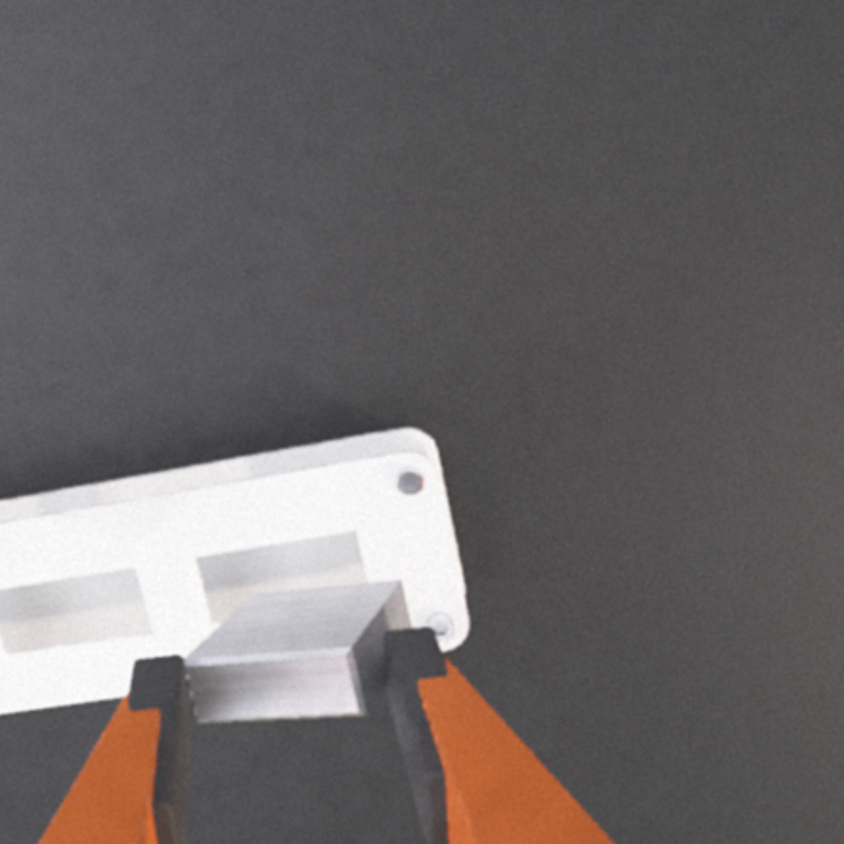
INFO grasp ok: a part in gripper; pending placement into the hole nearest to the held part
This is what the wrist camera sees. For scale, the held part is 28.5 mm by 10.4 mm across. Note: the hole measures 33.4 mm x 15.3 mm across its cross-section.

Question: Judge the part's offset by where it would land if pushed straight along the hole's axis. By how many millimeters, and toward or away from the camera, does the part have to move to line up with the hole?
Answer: 5.4 mm away from the camera.
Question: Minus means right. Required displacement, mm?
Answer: 10.7 mm
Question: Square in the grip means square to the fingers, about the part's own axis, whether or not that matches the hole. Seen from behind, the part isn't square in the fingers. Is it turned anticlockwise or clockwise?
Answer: anticlockwise
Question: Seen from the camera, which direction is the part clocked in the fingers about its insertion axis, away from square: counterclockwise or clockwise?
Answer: counterclockwise
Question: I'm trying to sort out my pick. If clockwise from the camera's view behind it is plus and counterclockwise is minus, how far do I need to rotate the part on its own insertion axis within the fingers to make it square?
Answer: 7.9°
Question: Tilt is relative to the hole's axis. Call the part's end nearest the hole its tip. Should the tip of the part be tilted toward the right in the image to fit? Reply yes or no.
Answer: no
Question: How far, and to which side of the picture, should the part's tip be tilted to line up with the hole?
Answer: 14.8° to the left
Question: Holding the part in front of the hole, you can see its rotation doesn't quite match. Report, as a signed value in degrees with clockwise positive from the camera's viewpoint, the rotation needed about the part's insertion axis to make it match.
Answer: +2.0 degrees
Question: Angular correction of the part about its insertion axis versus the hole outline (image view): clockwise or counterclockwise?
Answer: clockwise
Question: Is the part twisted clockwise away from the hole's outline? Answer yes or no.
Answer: No
